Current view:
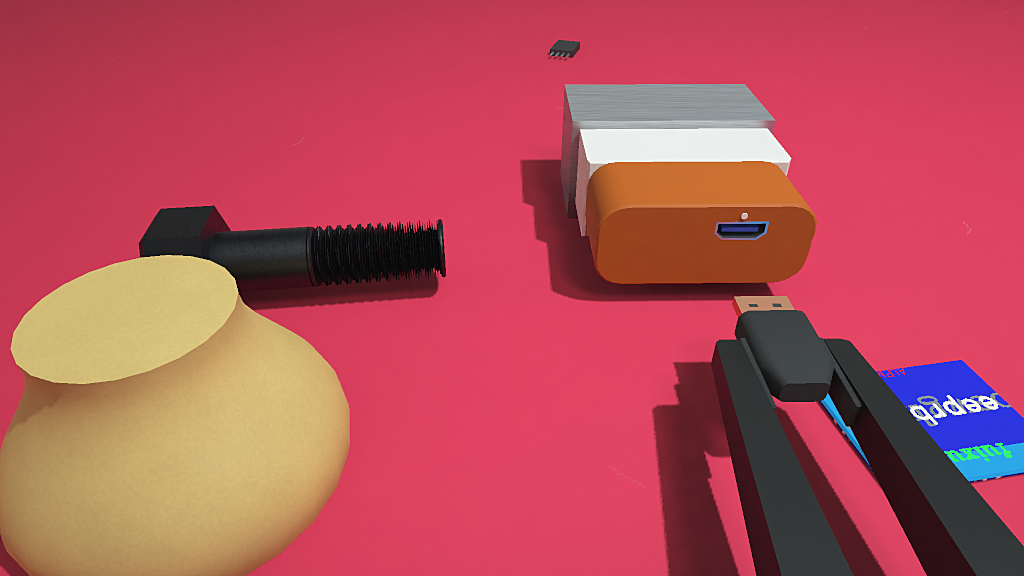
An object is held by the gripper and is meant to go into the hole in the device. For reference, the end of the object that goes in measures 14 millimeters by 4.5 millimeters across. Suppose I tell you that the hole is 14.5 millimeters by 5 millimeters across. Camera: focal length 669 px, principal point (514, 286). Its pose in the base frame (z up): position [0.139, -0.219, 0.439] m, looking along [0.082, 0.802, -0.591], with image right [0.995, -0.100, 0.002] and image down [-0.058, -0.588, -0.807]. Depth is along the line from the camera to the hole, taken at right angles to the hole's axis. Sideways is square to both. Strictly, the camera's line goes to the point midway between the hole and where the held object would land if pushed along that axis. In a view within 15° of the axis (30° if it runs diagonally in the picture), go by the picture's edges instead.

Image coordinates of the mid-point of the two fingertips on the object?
(777, 347)
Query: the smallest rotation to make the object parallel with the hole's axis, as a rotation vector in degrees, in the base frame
[0, 0, 0]
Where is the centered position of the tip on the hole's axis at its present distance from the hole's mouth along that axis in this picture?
(777, 297)
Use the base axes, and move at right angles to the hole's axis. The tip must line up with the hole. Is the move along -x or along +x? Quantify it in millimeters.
+x, 4.7 mm
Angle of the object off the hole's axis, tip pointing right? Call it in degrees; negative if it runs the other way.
0
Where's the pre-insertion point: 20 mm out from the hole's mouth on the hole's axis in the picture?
(761, 268)
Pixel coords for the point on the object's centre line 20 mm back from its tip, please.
(783, 352)
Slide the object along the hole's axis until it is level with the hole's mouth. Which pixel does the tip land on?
(724, 235)
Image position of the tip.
(758, 302)
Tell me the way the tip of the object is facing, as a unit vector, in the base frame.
[0.08, 1.00, 0.00]
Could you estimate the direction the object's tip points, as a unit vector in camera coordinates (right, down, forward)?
[-0.02, -0.59, 0.81]
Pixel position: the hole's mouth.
(740, 230)
